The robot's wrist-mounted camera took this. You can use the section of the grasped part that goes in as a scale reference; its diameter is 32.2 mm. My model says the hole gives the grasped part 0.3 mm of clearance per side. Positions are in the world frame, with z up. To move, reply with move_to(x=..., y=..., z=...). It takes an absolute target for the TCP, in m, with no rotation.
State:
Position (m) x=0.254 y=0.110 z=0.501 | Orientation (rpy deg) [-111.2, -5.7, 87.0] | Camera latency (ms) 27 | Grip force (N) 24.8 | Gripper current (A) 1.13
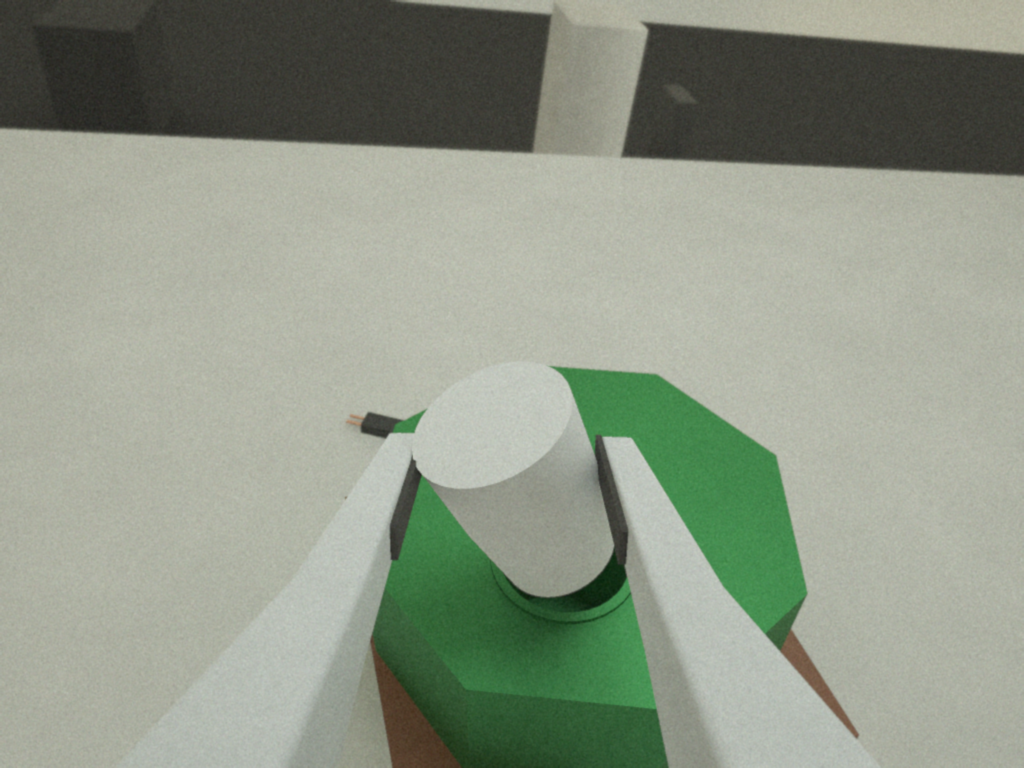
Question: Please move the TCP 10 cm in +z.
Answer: move_to(x=0.254, y=0.110, z=0.601)
